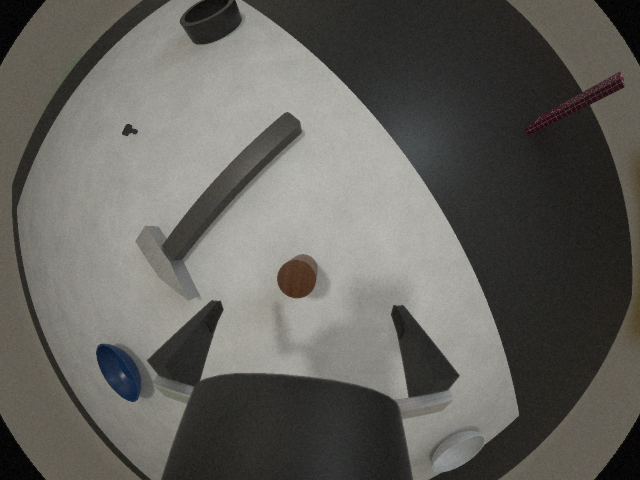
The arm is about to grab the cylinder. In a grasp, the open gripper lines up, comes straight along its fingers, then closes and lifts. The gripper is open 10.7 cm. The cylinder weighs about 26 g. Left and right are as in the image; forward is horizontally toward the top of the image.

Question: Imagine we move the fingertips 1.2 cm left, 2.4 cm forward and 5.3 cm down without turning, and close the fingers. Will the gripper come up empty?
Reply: No

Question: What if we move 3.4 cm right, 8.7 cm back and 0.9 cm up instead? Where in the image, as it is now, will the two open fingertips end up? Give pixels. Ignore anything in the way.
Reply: (279, 421) and (424, 413)
